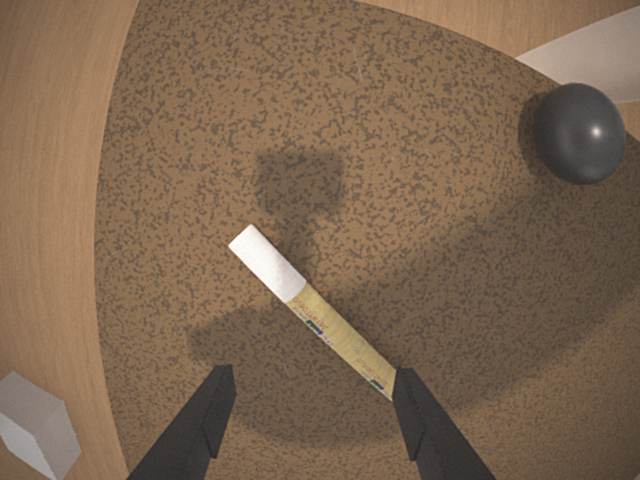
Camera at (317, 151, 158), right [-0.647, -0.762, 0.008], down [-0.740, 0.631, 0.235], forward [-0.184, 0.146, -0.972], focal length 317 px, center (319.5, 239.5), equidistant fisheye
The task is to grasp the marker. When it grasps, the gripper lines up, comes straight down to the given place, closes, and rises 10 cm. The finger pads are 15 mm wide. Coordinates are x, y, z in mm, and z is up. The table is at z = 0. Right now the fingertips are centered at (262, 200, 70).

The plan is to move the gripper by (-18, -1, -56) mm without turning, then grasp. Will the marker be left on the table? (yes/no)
yes

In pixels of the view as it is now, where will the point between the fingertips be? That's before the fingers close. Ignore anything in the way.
(339, 335)

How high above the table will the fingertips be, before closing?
13 mm

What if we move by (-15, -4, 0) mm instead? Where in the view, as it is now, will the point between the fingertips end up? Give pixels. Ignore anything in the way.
(349, 400)
